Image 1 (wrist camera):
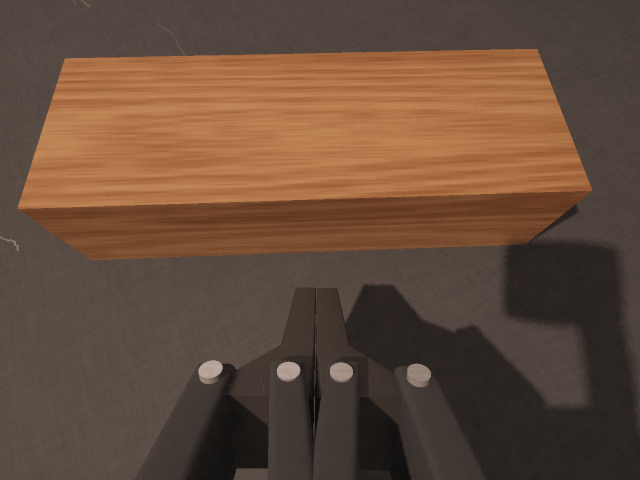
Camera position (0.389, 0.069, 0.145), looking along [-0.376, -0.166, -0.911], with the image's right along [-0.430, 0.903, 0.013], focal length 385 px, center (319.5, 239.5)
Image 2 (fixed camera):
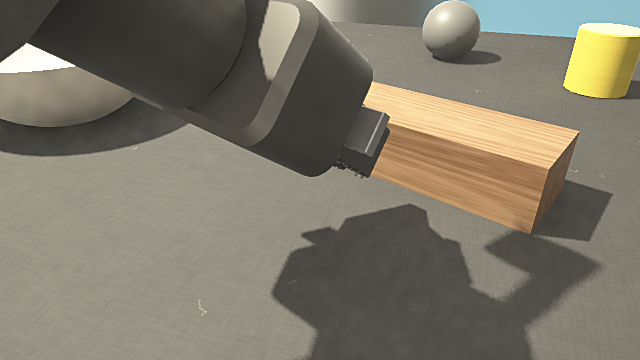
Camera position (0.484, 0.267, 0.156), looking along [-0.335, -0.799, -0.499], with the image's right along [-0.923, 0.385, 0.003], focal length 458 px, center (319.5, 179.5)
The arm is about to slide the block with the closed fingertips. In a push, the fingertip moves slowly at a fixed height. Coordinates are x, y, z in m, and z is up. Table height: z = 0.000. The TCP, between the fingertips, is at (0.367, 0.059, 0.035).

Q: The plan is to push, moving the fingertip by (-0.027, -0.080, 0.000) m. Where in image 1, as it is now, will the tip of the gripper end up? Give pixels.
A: (141, 151)

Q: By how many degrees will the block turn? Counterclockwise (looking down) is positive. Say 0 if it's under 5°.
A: -18
